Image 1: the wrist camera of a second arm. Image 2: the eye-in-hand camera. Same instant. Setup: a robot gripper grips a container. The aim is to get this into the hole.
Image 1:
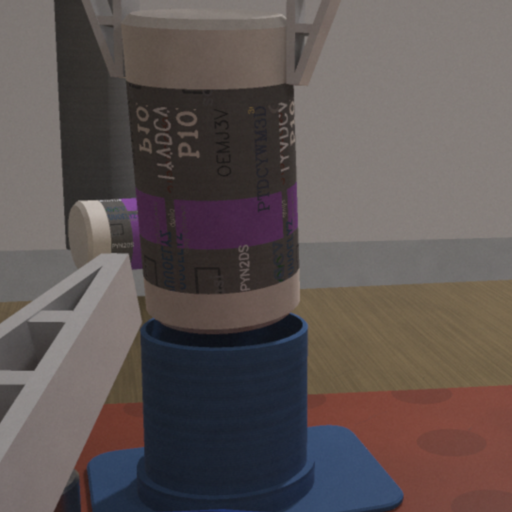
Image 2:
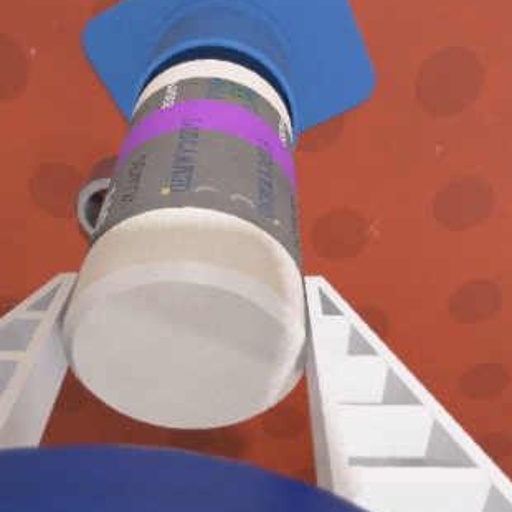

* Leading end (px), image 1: [225, 308]
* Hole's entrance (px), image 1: [225, 325]
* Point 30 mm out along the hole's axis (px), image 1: [224, 207]
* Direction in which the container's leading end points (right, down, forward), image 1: [-0.03, 0.94, 0.33]
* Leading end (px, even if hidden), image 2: [212, 133]
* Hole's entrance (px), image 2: [214, 127]
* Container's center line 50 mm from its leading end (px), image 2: [196, 270]
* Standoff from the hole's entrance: 4.5 mm
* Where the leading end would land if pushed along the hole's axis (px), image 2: [213, 127]
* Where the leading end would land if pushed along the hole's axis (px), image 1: [225, 325]
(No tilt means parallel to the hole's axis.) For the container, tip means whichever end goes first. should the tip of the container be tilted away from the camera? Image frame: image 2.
yes
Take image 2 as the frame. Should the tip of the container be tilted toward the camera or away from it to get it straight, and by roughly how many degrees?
Away from the camera, 7°
